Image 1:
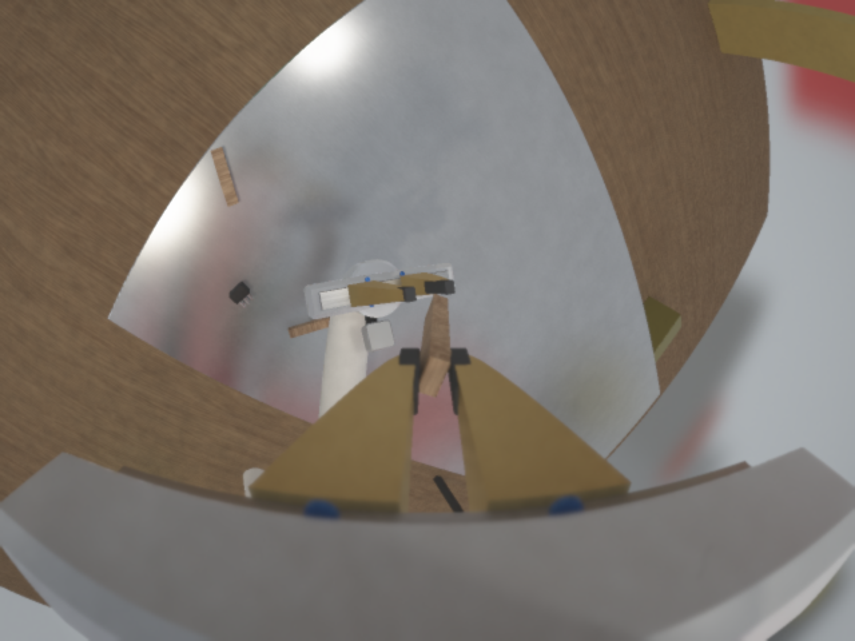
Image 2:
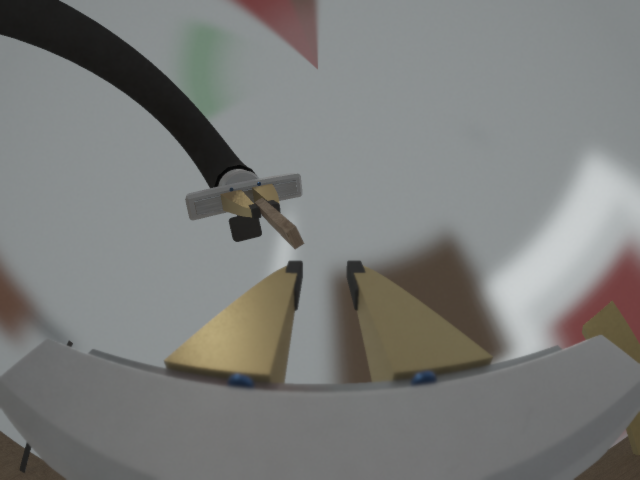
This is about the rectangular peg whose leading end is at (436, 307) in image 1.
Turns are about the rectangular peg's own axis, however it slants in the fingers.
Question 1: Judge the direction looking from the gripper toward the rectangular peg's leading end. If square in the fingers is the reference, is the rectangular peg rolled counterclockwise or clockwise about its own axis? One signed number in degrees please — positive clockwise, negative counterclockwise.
19
